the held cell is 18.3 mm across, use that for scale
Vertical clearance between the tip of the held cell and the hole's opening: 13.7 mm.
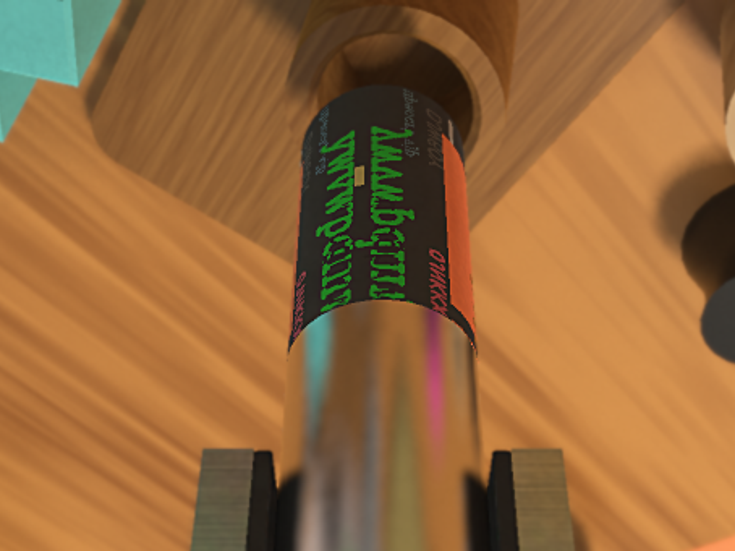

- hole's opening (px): (393, 114)
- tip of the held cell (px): (382, 158)
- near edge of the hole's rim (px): (410, 41)
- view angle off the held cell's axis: 35°
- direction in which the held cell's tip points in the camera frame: [0.00, -0.82, 0.57]
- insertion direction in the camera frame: [0.14, -0.82, 0.56]
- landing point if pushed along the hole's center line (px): (398, 88)
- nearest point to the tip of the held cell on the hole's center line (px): (378, 184)
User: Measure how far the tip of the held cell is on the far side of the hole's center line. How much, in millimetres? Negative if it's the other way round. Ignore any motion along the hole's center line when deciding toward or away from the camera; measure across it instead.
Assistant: -4
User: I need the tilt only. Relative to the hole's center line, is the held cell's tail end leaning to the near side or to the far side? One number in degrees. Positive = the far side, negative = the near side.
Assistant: -2
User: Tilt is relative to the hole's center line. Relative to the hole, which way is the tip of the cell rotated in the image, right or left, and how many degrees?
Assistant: Left, 8 degrees
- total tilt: 8°
